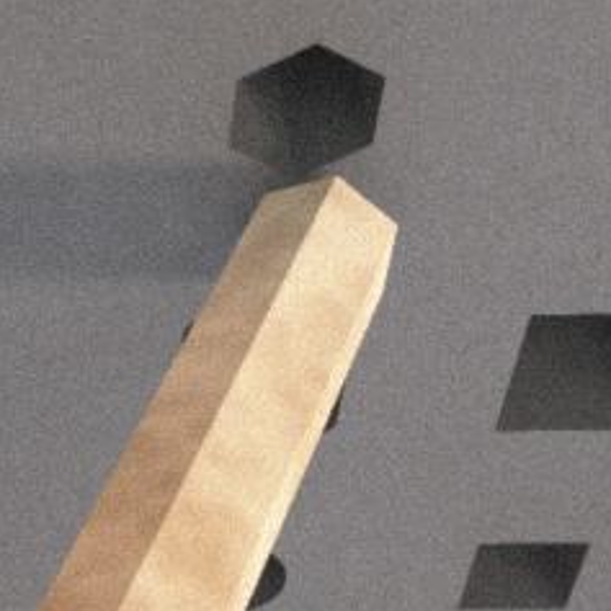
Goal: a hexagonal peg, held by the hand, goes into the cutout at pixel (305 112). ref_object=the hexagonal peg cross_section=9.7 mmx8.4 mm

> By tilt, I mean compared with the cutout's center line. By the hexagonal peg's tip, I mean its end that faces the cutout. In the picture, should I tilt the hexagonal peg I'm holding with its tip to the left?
Yes

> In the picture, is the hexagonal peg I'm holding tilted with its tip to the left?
No

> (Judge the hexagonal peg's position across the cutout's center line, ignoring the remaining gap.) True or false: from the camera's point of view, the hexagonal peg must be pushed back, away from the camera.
False

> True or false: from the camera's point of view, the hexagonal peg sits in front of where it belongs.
False

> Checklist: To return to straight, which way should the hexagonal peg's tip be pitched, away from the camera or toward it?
The tip should be pitched 16° toward the camera.

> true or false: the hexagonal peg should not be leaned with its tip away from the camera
true
